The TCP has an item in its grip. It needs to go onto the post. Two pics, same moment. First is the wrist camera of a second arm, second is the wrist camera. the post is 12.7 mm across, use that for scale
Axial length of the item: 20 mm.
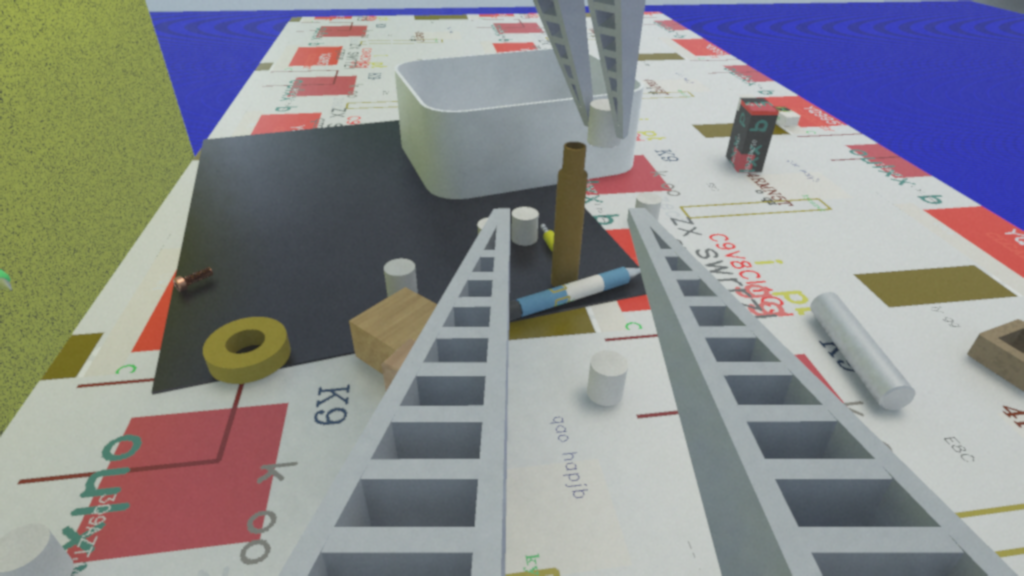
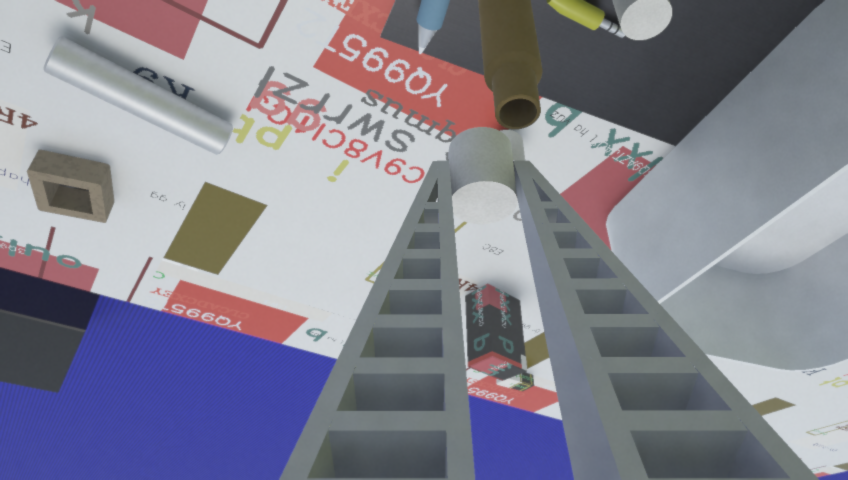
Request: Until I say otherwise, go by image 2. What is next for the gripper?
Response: Shift the item 11.6 mm right and 10.4 mm towards the camera. Then slide it straight on.
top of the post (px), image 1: (575, 145)
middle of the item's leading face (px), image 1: (603, 141)
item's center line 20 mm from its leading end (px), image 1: (607, 105)
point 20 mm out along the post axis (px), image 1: (578, 109)
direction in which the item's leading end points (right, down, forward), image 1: [-0.01, 0.81, 0.58]
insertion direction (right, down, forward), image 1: [-0.01, 0.81, 0.58]
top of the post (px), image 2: (518, 113)
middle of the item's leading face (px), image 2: (479, 149)
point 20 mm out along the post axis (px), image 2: (524, 166)
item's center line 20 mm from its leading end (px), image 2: (483, 202)
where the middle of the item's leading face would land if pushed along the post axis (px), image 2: (479, 144)
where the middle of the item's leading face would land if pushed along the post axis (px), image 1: (603, 145)

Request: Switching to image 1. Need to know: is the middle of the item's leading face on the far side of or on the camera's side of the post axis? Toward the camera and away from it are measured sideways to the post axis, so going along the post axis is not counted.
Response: far side

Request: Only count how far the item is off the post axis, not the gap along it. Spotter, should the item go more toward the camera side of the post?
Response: Yes

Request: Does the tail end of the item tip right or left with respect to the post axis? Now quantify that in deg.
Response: 0°
